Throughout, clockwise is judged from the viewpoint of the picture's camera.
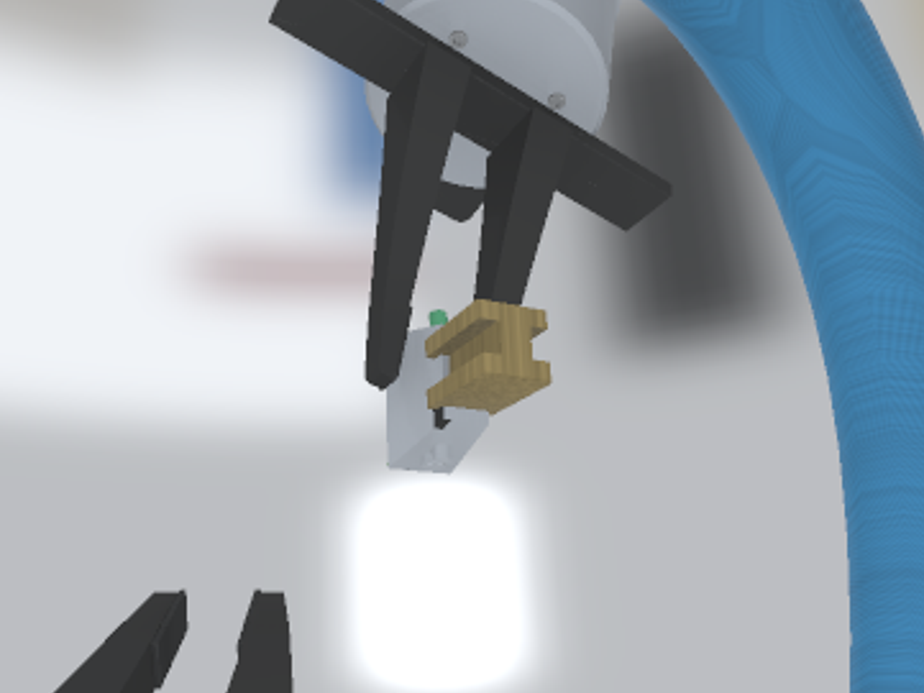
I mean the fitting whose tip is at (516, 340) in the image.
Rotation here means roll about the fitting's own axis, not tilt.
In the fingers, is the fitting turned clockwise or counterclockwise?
Counterclockwise
